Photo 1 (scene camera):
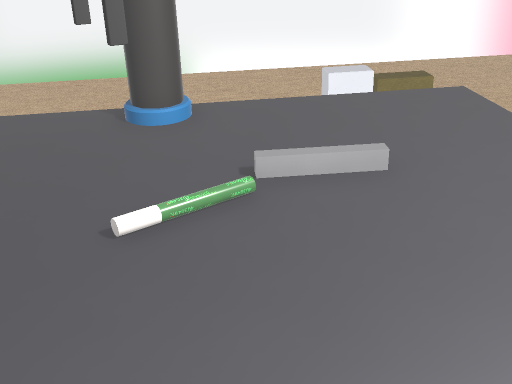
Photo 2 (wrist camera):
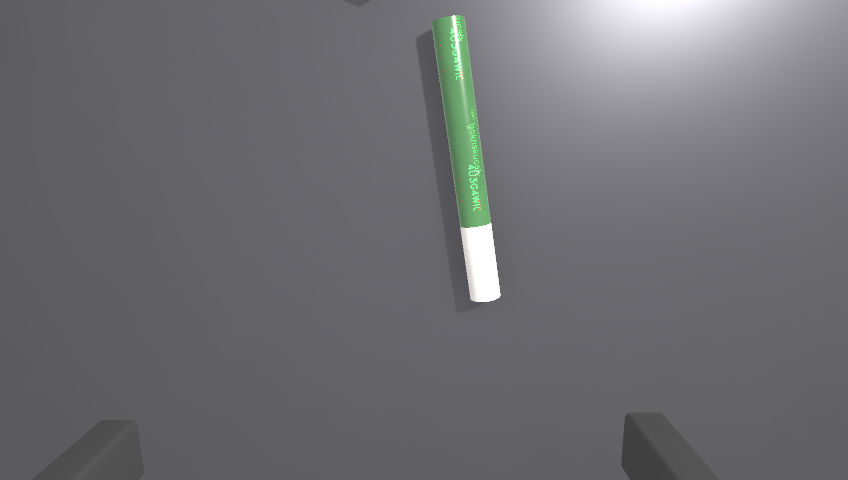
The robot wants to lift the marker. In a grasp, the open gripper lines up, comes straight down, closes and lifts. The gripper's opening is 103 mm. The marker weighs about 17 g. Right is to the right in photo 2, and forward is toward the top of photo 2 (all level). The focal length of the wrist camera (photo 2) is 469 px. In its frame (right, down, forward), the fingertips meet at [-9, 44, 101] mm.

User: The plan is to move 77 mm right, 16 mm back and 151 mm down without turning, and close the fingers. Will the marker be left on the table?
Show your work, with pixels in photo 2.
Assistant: Open fingertips: [455, 294] and [647, 291]
Their height above the table: 8 mm
Way in: clear.
The fingers overlap it by 8 mm from their tips.
They only catch its edge, so the first finger pushes it aside.
Answer: Yes.
